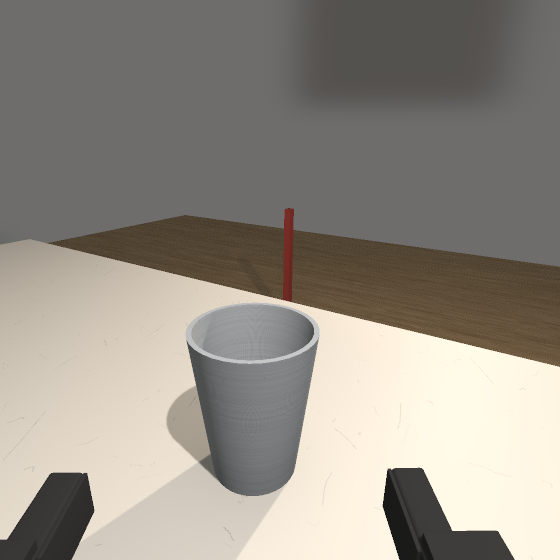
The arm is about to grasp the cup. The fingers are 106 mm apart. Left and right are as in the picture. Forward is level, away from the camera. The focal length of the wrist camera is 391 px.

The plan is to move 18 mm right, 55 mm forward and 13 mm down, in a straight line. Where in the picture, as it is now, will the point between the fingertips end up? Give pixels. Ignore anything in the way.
(286, 418)

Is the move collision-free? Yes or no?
Yes
